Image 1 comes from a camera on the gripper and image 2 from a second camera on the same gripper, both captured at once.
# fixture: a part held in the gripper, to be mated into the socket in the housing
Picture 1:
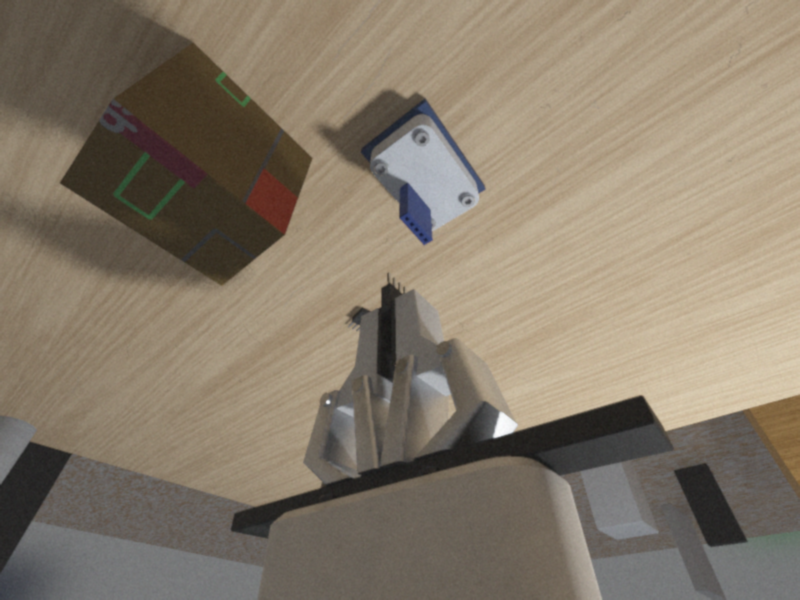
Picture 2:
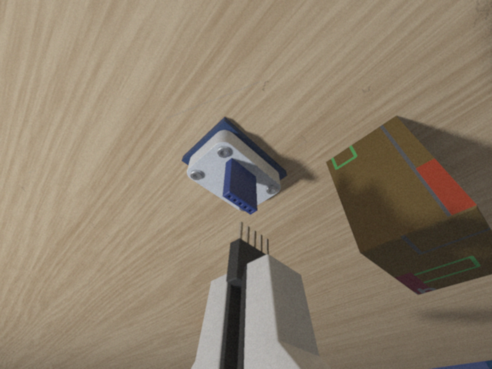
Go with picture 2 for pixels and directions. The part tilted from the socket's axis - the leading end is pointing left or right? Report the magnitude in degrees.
2.7° right
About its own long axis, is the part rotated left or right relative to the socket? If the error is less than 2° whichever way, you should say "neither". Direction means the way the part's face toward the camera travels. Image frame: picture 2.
neither
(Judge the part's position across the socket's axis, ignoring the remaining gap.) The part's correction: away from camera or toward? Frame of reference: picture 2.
Away from the camera.
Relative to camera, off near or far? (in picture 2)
Near
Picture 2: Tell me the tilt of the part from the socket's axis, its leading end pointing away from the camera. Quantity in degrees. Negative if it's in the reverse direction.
0.0
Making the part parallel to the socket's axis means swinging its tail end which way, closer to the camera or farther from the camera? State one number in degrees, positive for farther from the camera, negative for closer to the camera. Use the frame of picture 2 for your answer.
0.0
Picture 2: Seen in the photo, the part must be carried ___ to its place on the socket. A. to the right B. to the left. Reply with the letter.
B
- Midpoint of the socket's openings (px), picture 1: (416, 229)
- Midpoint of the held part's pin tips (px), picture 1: (399, 282)
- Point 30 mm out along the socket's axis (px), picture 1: (417, 275)
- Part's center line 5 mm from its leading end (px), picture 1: (399, 291)
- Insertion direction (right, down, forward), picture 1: [0.02, -0.72, 0.70]
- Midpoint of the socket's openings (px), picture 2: (240, 204)
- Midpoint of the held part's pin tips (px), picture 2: (254, 231)
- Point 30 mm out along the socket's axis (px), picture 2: (239, 262)
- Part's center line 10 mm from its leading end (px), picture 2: (253, 255)
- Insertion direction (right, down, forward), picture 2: [0.00, -0.69, 0.72]
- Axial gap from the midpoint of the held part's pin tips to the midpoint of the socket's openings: 23.2 mm
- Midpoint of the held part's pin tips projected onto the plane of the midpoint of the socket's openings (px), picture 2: (253, 187)
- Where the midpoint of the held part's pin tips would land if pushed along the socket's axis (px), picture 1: (400, 248)
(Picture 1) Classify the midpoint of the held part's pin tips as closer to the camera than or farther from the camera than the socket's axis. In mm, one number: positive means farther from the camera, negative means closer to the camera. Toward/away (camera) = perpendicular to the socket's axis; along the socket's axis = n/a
10.2
